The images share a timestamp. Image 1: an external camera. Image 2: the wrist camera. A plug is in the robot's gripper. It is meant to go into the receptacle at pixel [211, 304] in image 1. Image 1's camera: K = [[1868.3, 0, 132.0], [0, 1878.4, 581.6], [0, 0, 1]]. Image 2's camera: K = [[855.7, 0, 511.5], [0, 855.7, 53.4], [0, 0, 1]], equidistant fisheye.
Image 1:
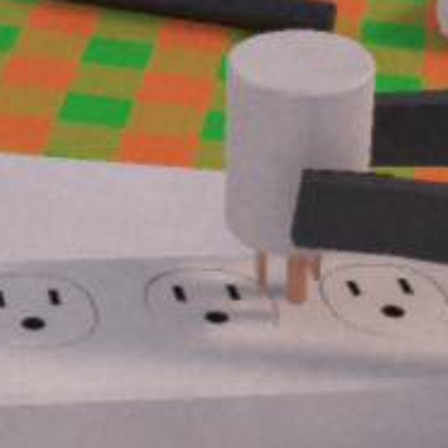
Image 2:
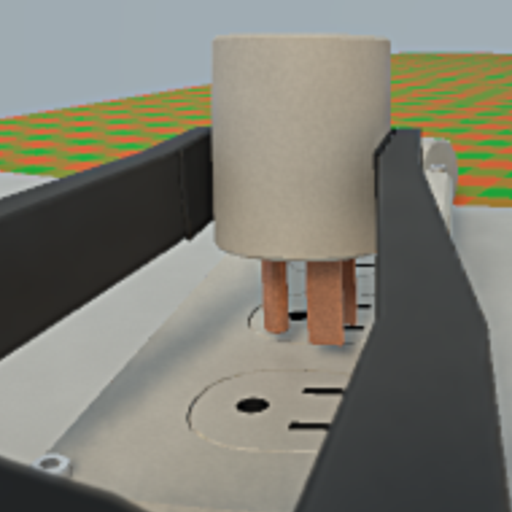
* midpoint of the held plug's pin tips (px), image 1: [291, 288]
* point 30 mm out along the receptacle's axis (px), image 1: [224, 184]
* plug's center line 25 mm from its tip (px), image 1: [295, 188]
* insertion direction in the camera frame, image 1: [-0.07, 0.78, 0.62]
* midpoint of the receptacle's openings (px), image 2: [326, 316]
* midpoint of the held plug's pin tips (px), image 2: [307, 332]
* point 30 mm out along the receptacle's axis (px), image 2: [318, 175]
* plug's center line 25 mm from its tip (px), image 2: [302, 200]
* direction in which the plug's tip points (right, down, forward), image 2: [0.00, 1.00, -0.02]
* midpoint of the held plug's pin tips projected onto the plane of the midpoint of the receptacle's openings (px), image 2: [308, 351]
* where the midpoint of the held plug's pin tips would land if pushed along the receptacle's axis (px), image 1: [289, 302]
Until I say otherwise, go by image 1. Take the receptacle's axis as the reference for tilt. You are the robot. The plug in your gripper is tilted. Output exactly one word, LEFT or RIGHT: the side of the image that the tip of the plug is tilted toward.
RIGHT
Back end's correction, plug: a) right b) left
a
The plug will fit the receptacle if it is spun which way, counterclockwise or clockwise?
counterclockwise
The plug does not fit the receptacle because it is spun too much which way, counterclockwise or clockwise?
clockwise
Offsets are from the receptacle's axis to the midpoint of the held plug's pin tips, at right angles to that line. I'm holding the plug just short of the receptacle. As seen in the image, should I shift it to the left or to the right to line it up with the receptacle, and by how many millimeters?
To the left, 17.7 mm
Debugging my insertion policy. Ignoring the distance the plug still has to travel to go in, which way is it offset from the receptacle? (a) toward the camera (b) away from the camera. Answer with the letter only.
b
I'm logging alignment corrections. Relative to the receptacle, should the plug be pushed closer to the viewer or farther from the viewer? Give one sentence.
It should be pushed closer to the viewer.
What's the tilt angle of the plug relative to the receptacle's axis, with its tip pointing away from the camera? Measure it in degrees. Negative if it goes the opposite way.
1
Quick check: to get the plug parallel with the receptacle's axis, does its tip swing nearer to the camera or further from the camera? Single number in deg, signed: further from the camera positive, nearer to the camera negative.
-1
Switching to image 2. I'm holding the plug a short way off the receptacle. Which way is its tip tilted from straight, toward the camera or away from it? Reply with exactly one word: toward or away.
toward
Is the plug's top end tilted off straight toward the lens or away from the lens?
Away from the lens, 5 degrees.
